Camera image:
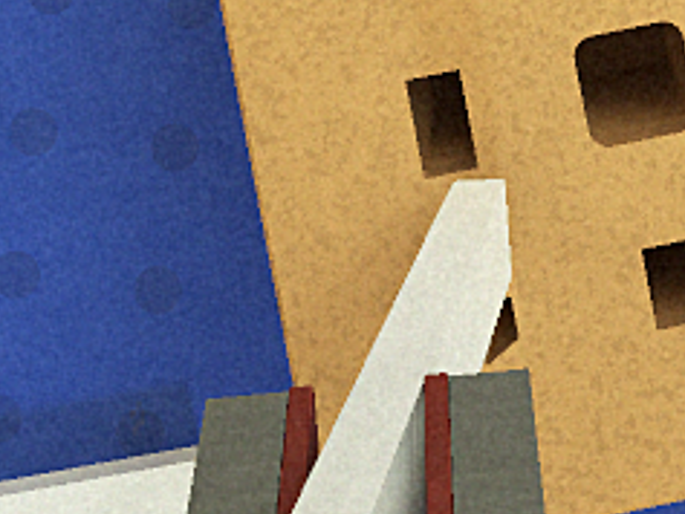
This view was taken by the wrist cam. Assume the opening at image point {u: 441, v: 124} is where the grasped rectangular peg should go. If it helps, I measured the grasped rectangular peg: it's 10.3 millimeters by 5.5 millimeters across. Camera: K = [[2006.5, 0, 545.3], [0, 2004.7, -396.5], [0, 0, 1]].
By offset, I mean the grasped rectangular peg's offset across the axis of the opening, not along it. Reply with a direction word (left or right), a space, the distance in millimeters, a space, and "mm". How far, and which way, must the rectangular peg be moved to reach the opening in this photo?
left 4.5 mm

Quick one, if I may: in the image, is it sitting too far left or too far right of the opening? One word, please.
right

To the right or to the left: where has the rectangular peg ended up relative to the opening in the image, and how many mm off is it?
To the right, 4.5 mm

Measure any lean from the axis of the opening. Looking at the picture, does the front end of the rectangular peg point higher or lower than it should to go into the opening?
higher

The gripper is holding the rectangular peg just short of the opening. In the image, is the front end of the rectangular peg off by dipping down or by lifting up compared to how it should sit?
up

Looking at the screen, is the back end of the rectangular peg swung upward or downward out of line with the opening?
downward

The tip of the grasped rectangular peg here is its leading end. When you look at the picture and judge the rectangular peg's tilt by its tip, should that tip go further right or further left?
The tip should go further left.

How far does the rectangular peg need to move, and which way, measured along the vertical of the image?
10.1 mm toward the top

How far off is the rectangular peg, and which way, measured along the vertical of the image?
10.1 mm toward the bottom

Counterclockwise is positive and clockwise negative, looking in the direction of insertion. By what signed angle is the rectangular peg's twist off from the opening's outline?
-7°

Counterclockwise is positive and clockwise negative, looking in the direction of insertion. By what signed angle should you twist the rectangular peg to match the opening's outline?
+7°

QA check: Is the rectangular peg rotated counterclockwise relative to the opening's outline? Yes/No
No
